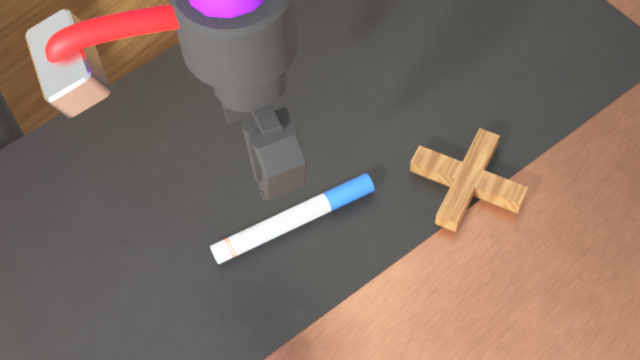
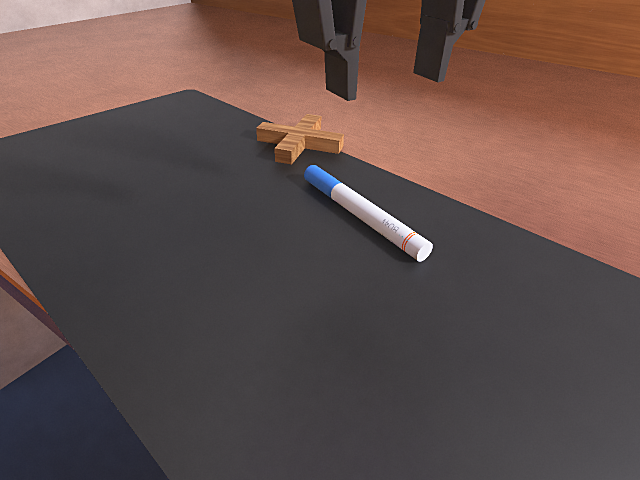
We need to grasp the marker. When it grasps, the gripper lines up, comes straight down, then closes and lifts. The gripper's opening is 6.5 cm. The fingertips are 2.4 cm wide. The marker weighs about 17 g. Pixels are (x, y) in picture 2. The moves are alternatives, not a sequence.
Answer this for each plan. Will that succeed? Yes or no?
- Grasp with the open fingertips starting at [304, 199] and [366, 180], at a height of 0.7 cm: Yes
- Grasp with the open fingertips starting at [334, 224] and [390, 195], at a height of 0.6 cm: Yes
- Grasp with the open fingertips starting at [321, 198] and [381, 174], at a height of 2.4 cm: No
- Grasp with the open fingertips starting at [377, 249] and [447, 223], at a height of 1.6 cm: No
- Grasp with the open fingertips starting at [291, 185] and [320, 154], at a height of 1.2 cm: No
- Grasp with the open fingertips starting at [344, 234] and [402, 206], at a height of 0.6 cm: Yes
